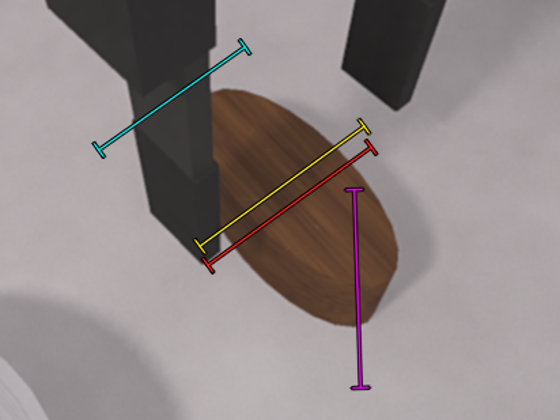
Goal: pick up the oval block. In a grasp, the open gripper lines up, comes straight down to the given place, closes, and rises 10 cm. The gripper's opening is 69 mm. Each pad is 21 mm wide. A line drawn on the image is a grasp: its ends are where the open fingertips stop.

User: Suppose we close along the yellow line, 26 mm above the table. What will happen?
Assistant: It's held firmly, and lifts cleanly.
